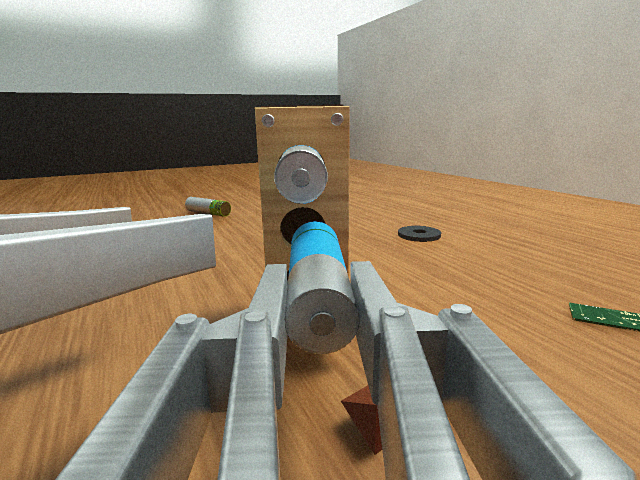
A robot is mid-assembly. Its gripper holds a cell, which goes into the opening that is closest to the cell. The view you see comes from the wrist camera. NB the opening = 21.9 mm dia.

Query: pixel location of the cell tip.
[314, 243]
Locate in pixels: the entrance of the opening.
[303, 229]
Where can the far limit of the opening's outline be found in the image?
[304, 251]
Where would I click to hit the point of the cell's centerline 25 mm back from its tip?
[316, 263]
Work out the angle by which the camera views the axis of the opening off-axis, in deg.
16°
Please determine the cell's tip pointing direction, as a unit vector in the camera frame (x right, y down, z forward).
[-0.04, -0.30, 0.95]
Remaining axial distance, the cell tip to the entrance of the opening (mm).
9.0 mm
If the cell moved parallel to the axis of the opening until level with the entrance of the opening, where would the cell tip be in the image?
[314, 237]
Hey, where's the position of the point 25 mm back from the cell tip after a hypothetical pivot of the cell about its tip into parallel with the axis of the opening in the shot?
[316, 263]
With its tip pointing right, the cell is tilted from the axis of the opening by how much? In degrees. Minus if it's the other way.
0
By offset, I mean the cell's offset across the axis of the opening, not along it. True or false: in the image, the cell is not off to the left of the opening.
True
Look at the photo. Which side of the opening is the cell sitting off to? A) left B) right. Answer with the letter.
B
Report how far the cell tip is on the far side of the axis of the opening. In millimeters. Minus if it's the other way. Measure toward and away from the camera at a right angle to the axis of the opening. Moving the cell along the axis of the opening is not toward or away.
4.2
